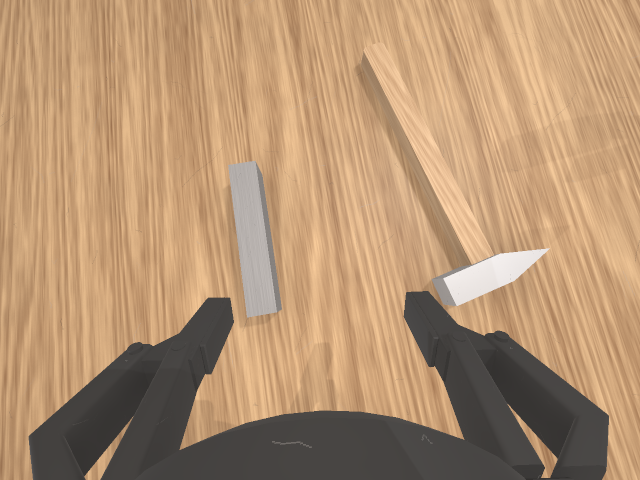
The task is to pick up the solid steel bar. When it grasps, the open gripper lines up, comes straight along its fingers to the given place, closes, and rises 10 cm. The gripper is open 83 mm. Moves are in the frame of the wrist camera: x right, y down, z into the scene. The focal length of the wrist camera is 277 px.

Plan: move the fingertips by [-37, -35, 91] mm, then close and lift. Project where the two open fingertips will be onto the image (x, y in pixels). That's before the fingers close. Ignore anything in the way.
[222, 238] and [324, 235]

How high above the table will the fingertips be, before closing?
18 mm

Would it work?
Yes

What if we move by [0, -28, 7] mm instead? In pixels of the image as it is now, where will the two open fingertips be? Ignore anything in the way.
[236, 250] and [400, 245]

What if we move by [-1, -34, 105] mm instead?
[270, 239] and [366, 237]

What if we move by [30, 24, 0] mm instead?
[295, 360] and [467, 355]

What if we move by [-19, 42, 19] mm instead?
[209, 377] and [359, 372]

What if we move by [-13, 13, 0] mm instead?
[204, 337] and [376, 332]

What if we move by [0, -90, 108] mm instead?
[271, 175] and [366, 172]

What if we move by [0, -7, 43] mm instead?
[253, 281] and [384, 278]

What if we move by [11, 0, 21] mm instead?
[264, 300] and [413, 295]
